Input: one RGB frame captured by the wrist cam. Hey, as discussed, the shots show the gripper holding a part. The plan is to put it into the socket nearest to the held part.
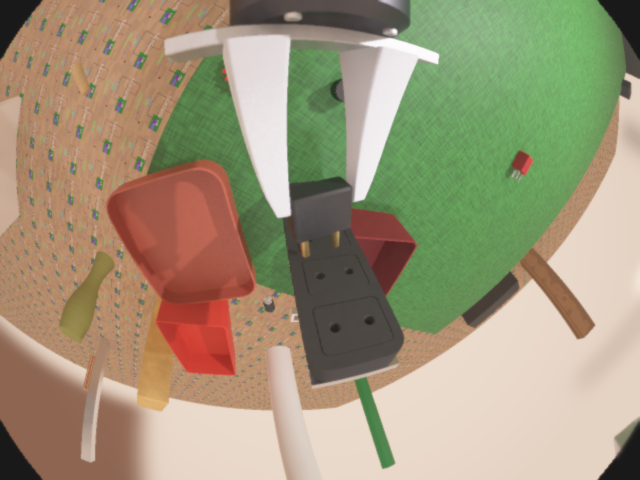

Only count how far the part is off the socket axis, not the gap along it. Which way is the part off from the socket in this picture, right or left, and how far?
Left, 8.9 mm
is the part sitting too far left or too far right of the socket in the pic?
too far left
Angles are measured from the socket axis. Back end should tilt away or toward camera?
away
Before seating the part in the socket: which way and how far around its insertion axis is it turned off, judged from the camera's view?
counterclockwise 11°
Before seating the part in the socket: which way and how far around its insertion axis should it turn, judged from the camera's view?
clockwise 11°
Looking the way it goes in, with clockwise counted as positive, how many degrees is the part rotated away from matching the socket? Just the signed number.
-11
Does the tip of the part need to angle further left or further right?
Further left
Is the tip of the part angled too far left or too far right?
Too far right
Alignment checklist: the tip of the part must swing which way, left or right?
left
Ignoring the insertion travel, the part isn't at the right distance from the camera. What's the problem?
It's too far from the camera.
